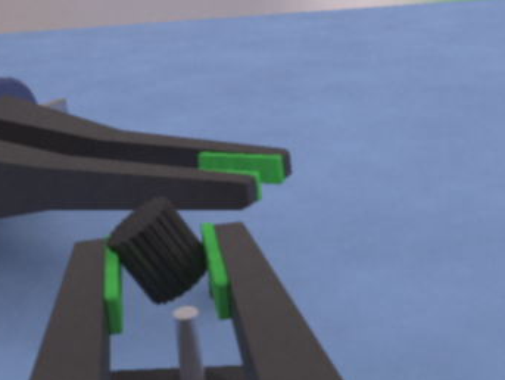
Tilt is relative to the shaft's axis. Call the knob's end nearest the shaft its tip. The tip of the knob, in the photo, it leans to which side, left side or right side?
right
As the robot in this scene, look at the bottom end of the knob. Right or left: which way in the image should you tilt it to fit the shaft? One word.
left
